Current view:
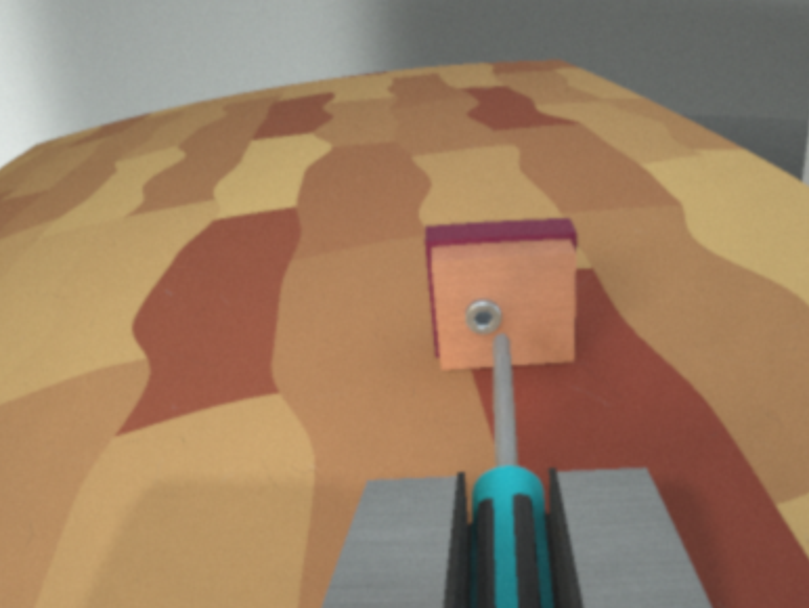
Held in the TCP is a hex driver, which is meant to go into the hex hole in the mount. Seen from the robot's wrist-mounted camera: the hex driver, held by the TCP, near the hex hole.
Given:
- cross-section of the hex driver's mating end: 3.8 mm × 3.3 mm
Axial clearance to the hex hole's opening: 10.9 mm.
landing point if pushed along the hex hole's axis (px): (498, 317)
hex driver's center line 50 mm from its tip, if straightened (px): (522, 489)
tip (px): (501, 340)
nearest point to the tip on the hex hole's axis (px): (485, 342)
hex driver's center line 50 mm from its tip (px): (507, 479)
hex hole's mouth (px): (483, 319)
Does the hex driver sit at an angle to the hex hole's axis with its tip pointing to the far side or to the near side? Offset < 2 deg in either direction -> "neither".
far side
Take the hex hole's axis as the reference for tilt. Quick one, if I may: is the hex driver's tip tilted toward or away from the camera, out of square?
Away
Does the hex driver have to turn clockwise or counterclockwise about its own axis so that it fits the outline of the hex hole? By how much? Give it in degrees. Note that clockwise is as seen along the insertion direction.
Hard to tell from this view: somewhere between 12 deg clockwise and 23 deg counterclockwise. A closer look or another angle would help.
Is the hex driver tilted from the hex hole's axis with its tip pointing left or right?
right
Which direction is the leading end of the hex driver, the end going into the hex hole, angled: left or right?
right
